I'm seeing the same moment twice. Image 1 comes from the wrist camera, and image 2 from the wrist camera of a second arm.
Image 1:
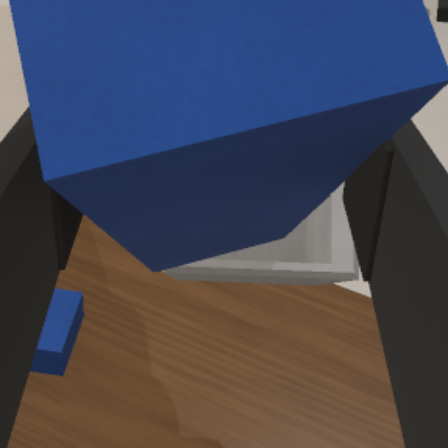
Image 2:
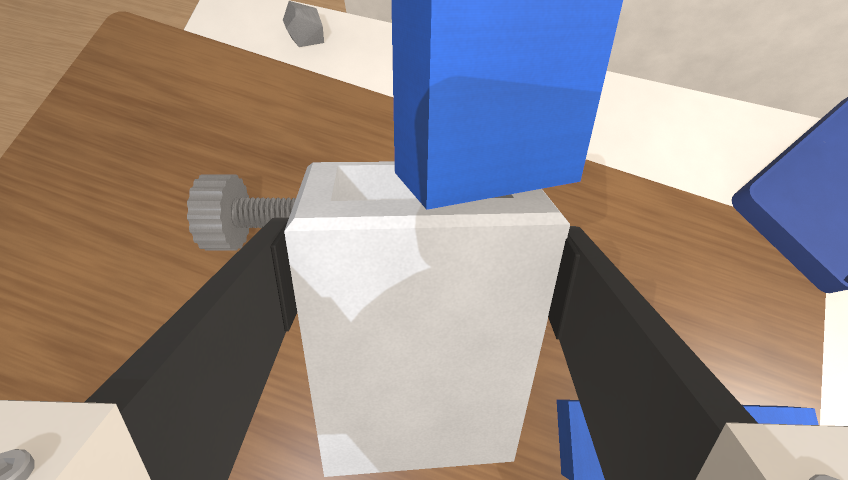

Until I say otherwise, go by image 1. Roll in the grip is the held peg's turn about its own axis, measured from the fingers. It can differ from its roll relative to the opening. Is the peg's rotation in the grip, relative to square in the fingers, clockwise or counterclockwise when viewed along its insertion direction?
Counterclockwise

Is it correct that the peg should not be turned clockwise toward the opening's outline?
No

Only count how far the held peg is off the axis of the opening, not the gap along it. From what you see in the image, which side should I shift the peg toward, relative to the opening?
The right

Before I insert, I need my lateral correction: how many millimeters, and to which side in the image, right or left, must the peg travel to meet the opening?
17 mm, right

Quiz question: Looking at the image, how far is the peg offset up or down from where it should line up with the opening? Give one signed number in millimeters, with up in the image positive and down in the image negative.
+1 mm
